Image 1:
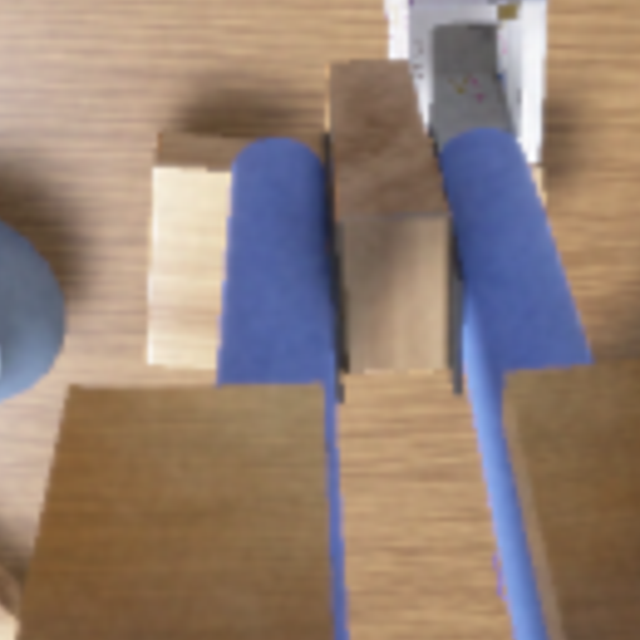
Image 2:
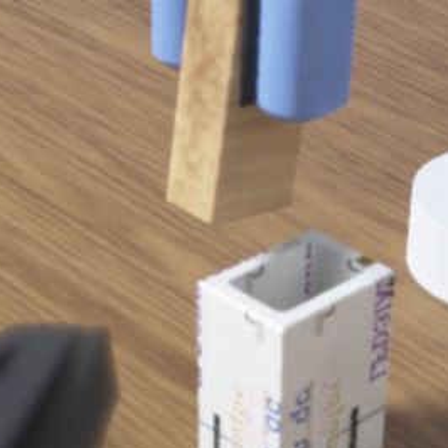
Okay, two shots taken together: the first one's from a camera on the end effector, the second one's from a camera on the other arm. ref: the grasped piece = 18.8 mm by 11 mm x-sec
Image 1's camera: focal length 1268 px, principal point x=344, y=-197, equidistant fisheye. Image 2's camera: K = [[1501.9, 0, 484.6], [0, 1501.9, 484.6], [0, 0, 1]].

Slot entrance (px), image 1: x=476, y=88
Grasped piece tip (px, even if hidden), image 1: x=369, y=123
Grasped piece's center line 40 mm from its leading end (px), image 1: x=390, y=265
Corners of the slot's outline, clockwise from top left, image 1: x=430, y=24, x=526, y=19, x=520, y=148, x=428, y=153
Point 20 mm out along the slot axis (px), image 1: x=498, y=168
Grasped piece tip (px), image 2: x=229, y=205
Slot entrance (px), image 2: x=298, y=275
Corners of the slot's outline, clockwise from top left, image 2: x=223, y=282, x=313, y=239, x=370, y=269, x=281, y=315
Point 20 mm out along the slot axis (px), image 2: x=301, y=165
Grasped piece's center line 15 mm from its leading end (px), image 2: x=241, y=118
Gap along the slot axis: 7 mm
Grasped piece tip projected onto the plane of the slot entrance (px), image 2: x=229, y=241
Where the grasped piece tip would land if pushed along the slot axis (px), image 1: x=366, y=98
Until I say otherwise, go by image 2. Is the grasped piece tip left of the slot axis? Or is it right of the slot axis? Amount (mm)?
Left, 11 mm
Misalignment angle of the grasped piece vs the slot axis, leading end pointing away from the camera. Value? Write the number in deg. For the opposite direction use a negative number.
-7
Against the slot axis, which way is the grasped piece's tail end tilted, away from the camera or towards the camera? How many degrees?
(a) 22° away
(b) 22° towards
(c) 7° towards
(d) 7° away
d
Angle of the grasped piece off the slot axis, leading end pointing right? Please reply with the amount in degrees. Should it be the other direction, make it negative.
-7
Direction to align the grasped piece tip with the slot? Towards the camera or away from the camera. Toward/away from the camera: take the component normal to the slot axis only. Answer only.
Towards
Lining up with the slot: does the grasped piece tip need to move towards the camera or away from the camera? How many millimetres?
Towards, 10 mm
